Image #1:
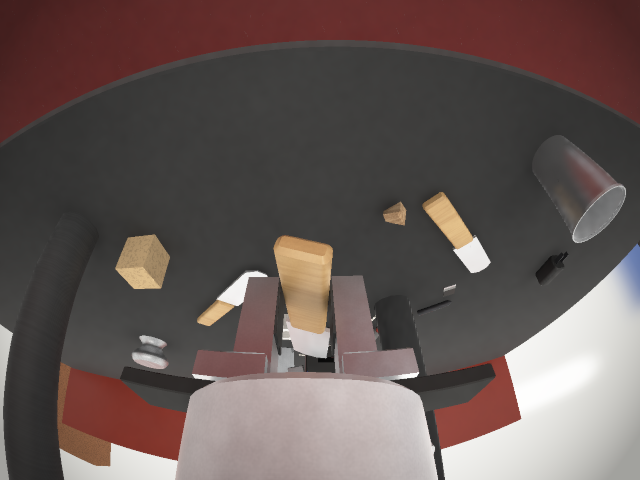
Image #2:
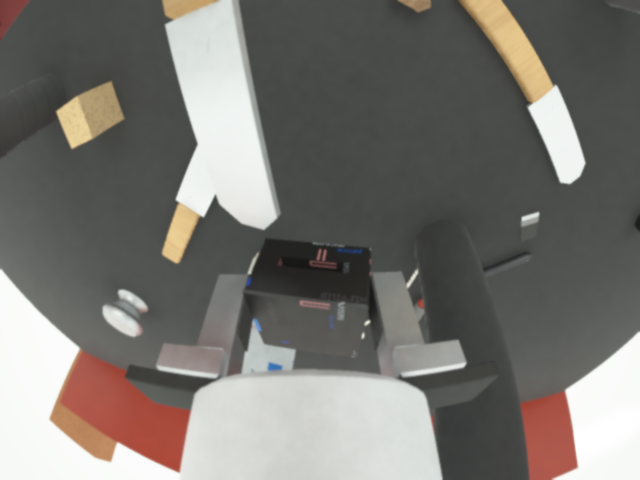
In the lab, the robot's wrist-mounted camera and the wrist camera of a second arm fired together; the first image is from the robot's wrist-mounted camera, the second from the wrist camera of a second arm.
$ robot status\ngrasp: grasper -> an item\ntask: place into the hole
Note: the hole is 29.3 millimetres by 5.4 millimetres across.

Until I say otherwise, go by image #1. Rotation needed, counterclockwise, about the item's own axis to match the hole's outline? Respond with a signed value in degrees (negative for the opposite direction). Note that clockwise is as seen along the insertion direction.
16.4
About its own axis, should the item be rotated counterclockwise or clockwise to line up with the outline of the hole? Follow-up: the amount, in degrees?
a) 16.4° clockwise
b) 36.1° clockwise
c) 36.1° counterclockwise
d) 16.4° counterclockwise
d
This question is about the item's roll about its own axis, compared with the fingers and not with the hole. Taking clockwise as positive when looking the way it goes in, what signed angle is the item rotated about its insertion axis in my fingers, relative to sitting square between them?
16.4°
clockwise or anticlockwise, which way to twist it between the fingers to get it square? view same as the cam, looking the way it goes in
anticlockwise
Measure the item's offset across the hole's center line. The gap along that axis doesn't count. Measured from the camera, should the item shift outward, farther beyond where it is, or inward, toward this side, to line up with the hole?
Outward
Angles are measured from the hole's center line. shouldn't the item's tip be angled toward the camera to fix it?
yes
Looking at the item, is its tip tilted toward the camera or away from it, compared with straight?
away
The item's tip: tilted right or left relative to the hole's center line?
Right
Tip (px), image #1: x=310, y=355
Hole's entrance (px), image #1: x=334, y=359
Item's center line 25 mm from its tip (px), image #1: x=309, y=347
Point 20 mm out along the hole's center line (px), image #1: x=337, y=353
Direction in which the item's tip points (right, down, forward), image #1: [-0.01, 0.61, 0.79]
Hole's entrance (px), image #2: x=313, y=264
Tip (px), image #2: x=253, y=225
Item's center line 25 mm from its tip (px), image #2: x=235, y=166
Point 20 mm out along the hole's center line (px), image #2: x=311, y=226
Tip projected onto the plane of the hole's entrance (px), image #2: x=261, y=260
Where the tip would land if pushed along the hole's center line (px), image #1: x=309, y=360
